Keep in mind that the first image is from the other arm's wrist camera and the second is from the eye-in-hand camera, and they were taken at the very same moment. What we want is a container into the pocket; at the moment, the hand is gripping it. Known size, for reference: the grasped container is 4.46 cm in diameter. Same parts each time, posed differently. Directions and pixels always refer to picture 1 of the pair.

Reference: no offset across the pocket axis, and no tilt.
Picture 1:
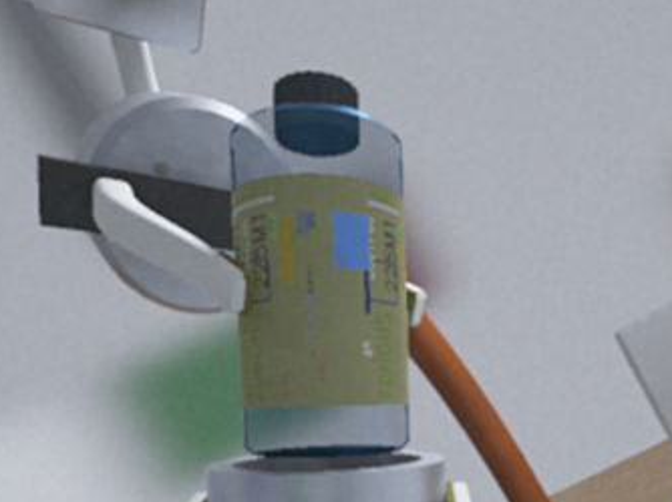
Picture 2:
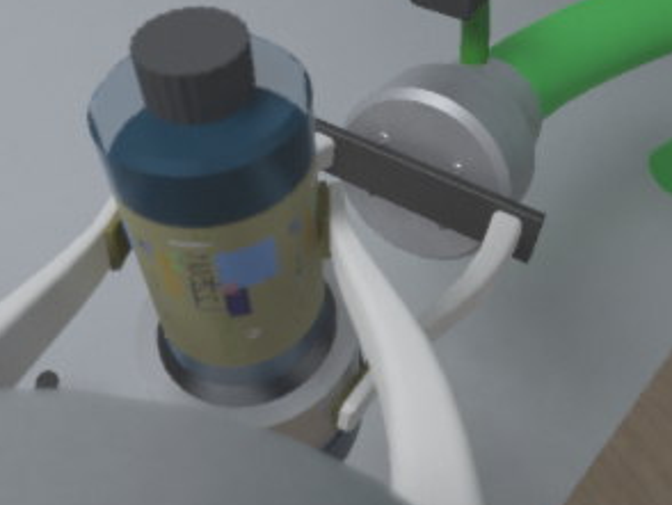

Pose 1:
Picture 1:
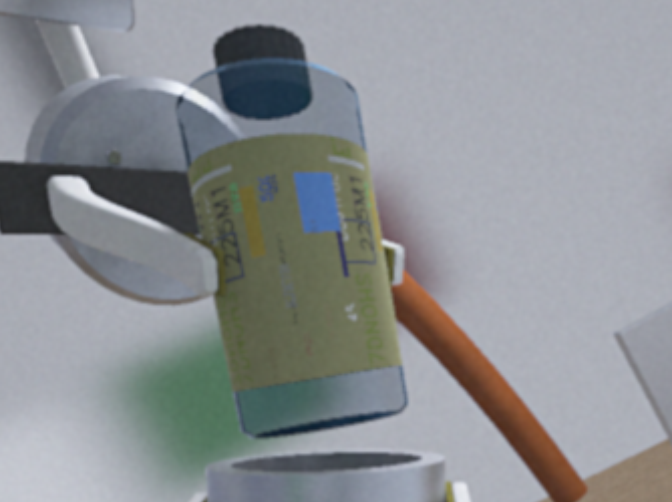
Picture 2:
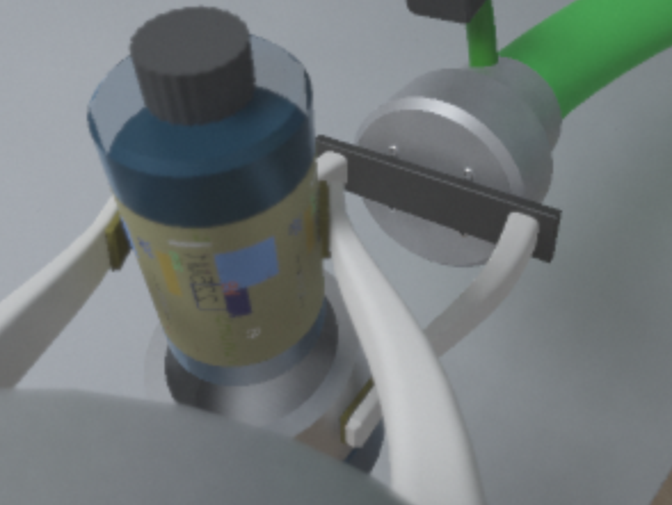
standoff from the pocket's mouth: 10 mm
